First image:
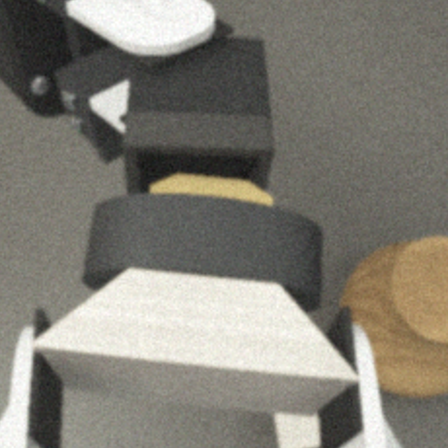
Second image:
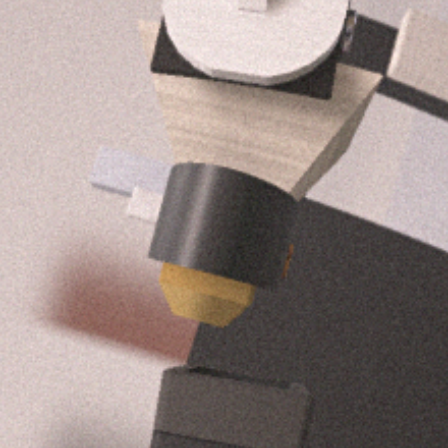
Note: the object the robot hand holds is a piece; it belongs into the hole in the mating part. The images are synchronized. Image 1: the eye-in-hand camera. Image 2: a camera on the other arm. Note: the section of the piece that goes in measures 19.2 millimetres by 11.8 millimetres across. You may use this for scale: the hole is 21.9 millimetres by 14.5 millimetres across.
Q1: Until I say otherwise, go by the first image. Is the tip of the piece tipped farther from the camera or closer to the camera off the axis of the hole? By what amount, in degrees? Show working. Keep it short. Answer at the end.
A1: If it were straight, the piece would be seen about 55° from end-on
It's seen about 60° from end-on
Its rear end leans 60 - 55 = 5° farther from the camera, so its tip points closer to the camera
Answer: 5° closer
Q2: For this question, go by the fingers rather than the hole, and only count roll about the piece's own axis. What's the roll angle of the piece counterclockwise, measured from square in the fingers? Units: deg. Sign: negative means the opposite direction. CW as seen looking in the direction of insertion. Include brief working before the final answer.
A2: Across its tip, its midline runs from [177, 184] to [245, 191]
Square in the fingers, that would run from [177, 184] to [245, 191]
So it's rolled about 0°
Answer: 0
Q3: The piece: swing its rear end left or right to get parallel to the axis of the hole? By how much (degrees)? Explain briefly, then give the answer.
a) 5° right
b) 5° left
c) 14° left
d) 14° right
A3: Tip at [211, 188]
30 mm back along its center line: [194, 361]
If it were straight, that would be at [212, 356]
The difference has a component of 17.4 px left
At about 6.73 px/mm, that's 17.4 / 6.73 = 2.6 mm
Its rear end leans asin(2.6 / 30) = 5° that way, so its tip points right
Answer: a
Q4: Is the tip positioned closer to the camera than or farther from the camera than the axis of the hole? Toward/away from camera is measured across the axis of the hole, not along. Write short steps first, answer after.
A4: The first image: tip at [211, 188], hole at [196, 178]
The second image: tip at [202, 319], hole at [242, 377]
Let g be the gap along the axis, d the offset away from the first image's camera, and s the offset to the right in the first image
s ≈ 2.6 mm
In the first image it looks 1.5 mm out along the axis: 0.81 g + 0.59 d - 0.01 s = 1.5
In the second image it looks -7.1 mm across the axis (right is positive): 1.0 d - 0.03 s = -7.1
Solving: g = 7.0 mm, d = -7.0 mm
Answer: Closer
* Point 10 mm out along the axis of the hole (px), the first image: [196, 224]
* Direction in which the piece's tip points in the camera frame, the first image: [0.12, -0.93, 0.35]
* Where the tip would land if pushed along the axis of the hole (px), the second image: [194, 367]
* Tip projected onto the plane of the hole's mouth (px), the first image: [211, 155]
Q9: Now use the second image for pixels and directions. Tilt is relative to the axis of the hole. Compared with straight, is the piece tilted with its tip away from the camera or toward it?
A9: It's tilted with its tip away from the camera.
